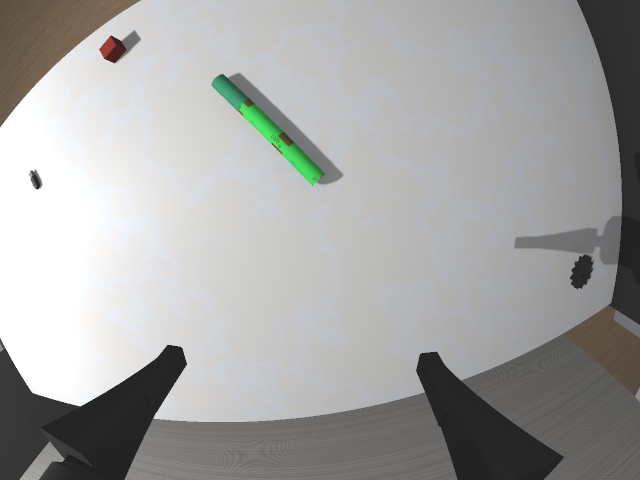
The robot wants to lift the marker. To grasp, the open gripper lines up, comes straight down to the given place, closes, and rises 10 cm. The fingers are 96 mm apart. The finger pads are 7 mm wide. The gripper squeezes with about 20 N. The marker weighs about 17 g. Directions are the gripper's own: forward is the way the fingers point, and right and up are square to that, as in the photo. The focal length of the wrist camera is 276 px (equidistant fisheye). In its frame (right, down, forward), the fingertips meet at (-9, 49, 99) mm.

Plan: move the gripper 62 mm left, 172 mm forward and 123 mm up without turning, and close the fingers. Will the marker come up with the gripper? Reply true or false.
true

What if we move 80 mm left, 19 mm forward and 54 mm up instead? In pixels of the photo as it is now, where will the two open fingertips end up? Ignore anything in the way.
(69, 224) and (219, 219)

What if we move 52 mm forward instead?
(222, 302) and (390, 305)

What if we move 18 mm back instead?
(167, 383) and (430, 392)

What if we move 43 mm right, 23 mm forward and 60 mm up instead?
(285, 202) and (500, 208)

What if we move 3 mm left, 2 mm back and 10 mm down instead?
(182, 375) and (407, 384)

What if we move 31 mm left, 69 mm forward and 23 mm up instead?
(183, 255) and (334, 257)

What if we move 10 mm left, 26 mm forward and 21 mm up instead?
(182, 287) and (387, 291)

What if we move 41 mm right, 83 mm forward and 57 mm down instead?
(300, 353) and (425, 348)
